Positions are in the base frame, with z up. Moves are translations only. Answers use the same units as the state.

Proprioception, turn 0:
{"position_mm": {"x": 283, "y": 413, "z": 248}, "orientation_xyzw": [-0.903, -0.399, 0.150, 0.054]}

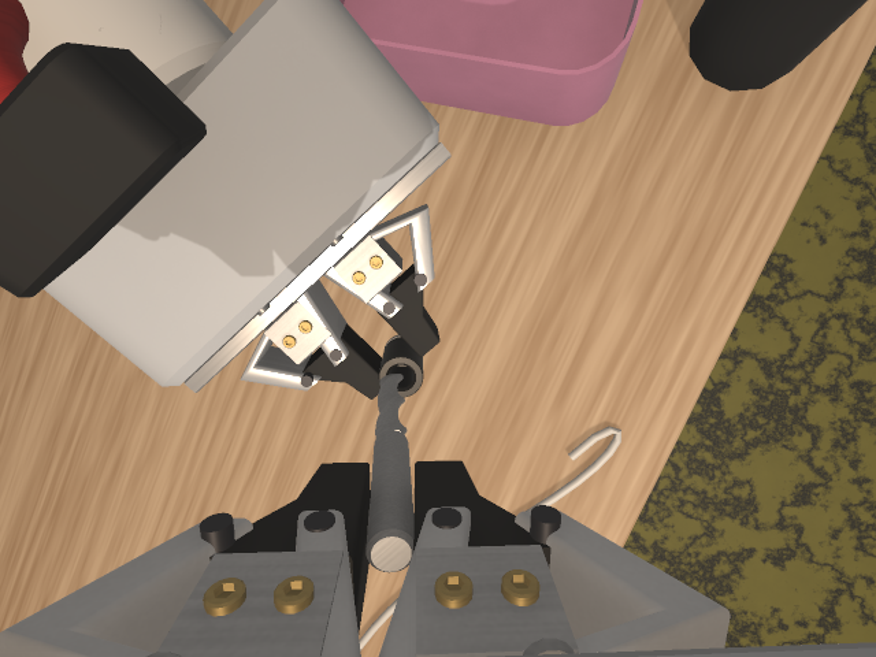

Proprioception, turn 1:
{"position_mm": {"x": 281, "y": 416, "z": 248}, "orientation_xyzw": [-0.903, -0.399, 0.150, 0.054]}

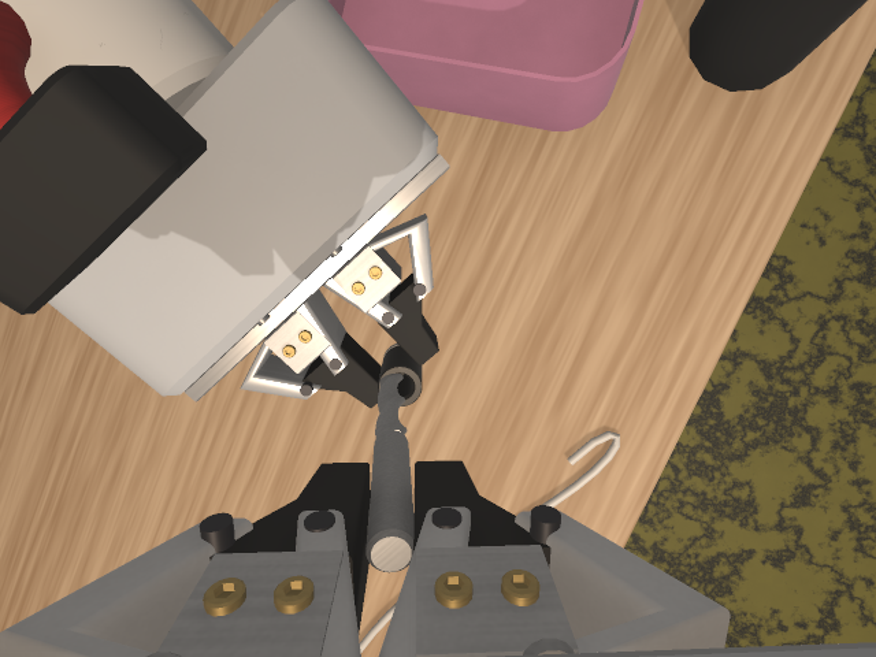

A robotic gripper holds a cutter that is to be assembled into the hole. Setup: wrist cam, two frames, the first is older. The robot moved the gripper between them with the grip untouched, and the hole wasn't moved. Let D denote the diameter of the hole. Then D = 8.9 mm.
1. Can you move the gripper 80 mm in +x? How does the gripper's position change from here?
{"x": 80, "y": 0, "z": 0}
